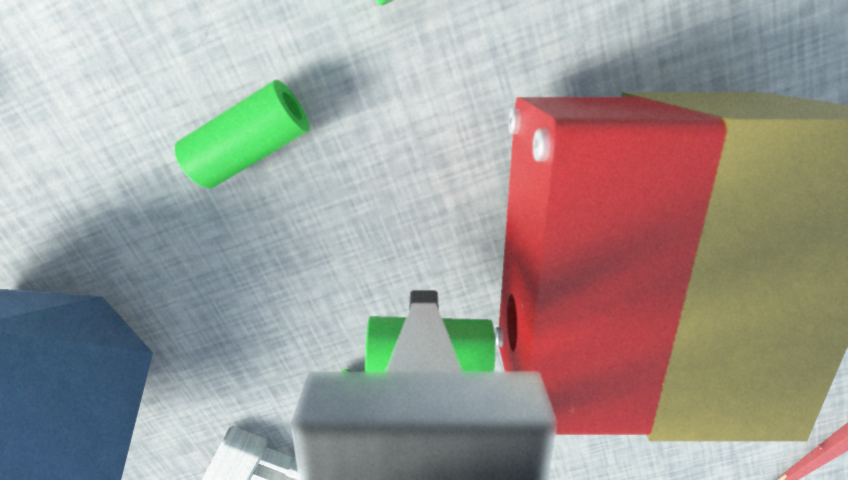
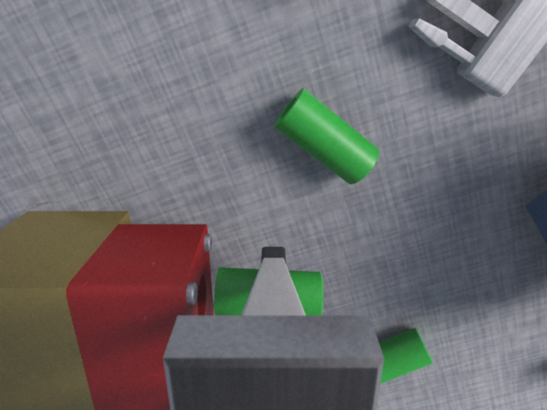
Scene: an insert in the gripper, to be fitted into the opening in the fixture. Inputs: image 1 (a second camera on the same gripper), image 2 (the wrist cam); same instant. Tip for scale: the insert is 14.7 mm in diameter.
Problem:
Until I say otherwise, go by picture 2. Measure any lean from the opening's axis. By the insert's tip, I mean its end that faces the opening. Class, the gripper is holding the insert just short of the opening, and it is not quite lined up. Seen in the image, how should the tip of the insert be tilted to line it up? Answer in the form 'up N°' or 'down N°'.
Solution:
down 2°

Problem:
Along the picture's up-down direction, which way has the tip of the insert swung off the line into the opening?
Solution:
Upward

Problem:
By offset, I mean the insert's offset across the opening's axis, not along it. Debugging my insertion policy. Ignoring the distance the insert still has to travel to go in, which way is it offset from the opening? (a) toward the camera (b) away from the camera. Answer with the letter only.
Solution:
a

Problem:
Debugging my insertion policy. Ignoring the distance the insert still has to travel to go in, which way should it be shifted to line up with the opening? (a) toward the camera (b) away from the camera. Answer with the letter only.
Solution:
b

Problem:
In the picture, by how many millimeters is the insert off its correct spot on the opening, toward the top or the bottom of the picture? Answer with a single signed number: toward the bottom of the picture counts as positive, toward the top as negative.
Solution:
-2.1 mm

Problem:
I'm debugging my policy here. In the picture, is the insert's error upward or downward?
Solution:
Upward
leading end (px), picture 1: (490, 348)
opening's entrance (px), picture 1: (511, 322)
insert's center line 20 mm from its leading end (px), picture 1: (413, 346)
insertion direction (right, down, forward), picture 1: [1.00, 0.00, 0.00]
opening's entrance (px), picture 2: (202, 298)
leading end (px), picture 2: (217, 291)
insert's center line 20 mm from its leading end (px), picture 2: (282, 294)
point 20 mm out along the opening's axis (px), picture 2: (264, 298)
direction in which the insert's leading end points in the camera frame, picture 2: [-1.00, -0.04, 0.00]
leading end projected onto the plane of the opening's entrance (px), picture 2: (198, 291)
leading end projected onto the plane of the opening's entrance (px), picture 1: (512, 348)

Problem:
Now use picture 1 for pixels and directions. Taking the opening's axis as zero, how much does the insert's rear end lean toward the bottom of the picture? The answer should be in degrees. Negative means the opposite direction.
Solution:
-1

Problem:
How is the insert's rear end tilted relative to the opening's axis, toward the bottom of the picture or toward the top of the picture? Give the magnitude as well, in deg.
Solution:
1° up
